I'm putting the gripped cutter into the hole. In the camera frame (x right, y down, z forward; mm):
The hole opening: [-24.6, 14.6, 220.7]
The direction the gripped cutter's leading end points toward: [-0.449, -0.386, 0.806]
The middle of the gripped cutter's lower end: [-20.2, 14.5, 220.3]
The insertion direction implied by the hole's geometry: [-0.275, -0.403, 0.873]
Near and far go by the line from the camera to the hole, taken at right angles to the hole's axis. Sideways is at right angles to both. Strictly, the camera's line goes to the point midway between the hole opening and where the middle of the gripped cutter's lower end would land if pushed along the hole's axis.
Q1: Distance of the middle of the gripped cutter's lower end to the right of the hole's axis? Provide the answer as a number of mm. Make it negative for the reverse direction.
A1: 4
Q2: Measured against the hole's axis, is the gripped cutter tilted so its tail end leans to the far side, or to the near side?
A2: Far side
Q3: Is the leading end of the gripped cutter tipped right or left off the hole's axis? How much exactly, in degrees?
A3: 10° left
